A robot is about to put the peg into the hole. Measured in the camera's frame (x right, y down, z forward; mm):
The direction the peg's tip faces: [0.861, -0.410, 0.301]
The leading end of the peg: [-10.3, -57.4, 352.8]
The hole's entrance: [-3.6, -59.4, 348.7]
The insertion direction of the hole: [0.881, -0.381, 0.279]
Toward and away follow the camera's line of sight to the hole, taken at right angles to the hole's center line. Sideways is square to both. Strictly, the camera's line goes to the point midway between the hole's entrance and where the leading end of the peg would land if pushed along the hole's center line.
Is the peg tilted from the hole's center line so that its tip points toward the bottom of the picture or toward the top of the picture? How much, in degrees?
Up, 2 degrees
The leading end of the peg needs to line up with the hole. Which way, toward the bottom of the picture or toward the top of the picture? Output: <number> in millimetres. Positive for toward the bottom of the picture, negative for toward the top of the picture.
-0.2
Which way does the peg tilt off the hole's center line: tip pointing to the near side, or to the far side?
Far side
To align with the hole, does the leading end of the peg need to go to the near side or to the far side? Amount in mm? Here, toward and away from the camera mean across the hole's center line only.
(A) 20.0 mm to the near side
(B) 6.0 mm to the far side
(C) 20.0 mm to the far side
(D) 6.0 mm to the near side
D
